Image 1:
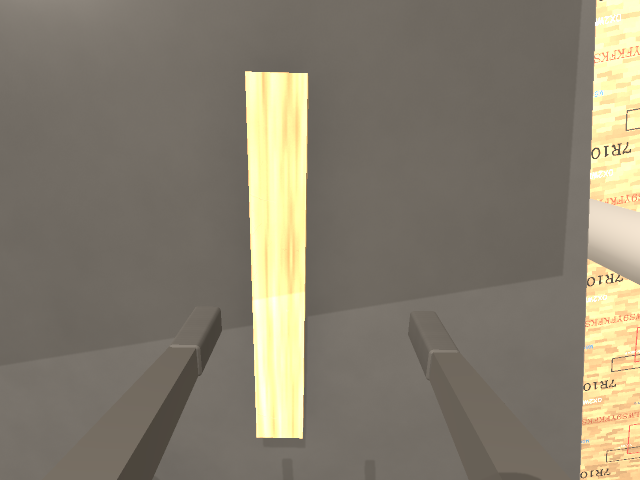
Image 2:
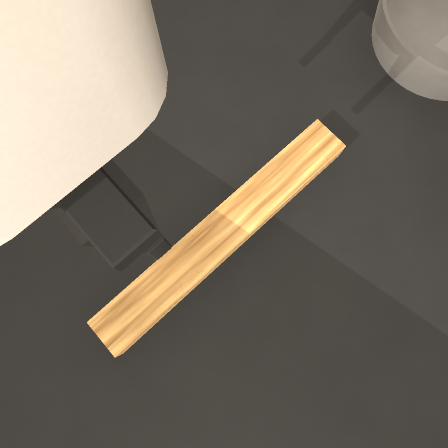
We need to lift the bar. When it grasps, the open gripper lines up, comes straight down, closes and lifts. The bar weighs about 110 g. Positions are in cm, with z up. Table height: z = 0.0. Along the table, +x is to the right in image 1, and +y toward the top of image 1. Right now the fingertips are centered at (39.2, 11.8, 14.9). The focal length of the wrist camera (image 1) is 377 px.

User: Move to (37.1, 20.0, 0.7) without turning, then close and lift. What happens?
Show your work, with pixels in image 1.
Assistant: Open fingertips: (234, 75) and (327, 77)
Their height above the table: 0.7 cm
Way in: clear.
The fingers overlap it by 1.5 cm from their tips.
Width at the pads: 3.3 cm
Once gripped, the pads press on it head-on.
Weight: about 110 g
Center of mass: (279, 276), 12.5 cm horizontally from the middle of where it's gripped
The pads can hold that.
Answer: It's held firmly, and lifts cleanly.
